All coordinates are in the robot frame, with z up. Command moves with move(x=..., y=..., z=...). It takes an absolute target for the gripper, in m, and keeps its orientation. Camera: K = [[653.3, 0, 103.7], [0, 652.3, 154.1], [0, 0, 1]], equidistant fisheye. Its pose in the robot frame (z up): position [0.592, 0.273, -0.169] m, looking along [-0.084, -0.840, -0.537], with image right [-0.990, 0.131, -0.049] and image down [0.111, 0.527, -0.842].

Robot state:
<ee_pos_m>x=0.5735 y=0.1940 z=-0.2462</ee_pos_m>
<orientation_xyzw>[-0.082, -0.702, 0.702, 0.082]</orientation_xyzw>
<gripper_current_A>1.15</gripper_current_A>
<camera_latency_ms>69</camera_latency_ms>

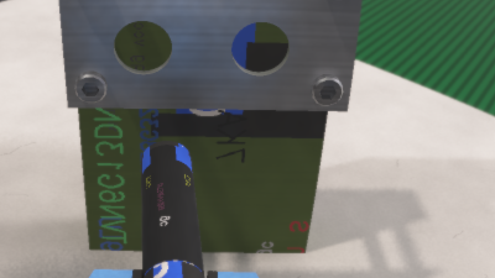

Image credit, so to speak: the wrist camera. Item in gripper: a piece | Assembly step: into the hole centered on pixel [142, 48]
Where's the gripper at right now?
x=0.5735 y=0.1940 z=-0.2462

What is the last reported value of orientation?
[-0.082, -0.702, 0.702, 0.082]
